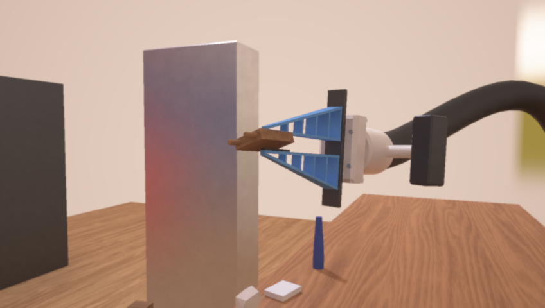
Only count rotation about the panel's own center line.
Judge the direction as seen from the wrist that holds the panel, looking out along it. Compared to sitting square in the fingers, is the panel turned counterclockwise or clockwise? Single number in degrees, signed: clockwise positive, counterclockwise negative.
20

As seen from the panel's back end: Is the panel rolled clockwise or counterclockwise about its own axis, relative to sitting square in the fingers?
clockwise
